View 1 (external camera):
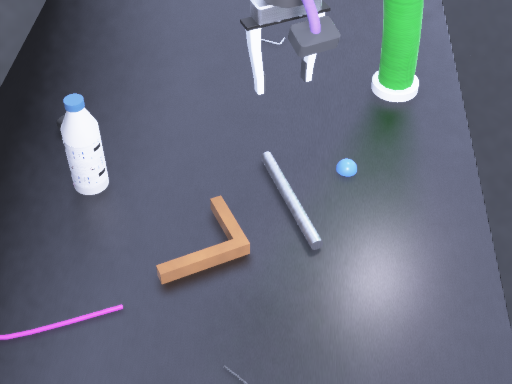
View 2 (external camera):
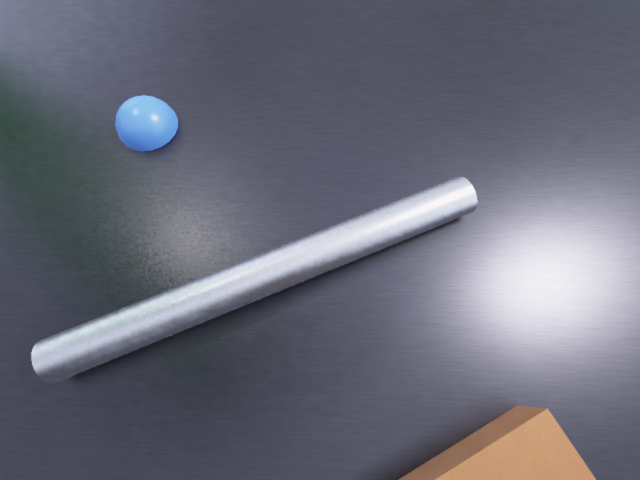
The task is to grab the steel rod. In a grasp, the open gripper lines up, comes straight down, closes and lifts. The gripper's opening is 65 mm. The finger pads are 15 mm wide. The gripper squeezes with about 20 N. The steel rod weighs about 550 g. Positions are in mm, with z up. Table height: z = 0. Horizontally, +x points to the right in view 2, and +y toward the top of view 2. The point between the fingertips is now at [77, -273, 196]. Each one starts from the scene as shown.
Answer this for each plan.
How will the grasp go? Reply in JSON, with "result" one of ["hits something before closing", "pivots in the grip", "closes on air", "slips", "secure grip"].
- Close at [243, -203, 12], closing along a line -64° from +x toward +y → {"result": "closes on air"}
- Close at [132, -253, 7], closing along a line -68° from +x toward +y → {"result": "secure grip"}
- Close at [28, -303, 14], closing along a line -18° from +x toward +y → {"result": "slips"}
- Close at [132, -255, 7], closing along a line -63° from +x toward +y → {"result": "secure grip"}
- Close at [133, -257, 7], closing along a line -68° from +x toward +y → {"result": "secure grip"}
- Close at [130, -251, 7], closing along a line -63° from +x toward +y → {"result": "secure grip"}
